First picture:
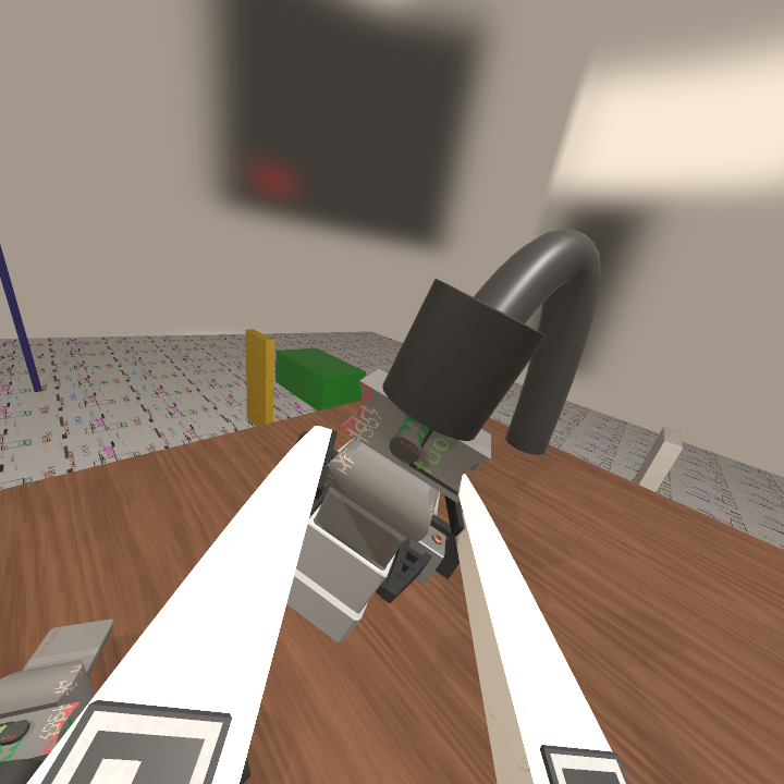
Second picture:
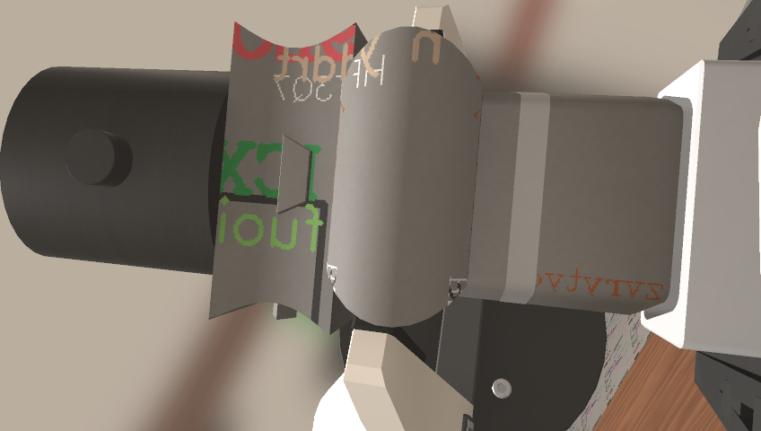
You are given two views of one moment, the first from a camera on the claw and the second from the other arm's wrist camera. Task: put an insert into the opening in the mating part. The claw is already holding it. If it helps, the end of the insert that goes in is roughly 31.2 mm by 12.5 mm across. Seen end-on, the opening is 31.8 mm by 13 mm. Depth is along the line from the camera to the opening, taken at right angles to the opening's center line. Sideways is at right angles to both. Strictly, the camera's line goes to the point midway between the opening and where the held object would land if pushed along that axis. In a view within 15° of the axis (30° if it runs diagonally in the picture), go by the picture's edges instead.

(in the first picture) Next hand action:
It's lined up and straight, so slide it straight in.
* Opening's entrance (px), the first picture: (354,533)
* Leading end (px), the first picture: (355,532)
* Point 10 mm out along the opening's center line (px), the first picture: (365,516)
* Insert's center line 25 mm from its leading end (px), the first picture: (382,486)
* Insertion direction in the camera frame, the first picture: [-0.42, 0.81, 0.40]
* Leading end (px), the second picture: (660,205)
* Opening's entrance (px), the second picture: (666,206)
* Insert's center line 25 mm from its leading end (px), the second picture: (469,191)
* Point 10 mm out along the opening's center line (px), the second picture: (587,200)
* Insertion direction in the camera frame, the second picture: [0.98, 0.08, -0.19]
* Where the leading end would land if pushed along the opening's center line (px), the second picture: (666,205)
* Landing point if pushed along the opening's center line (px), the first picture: (354,533)
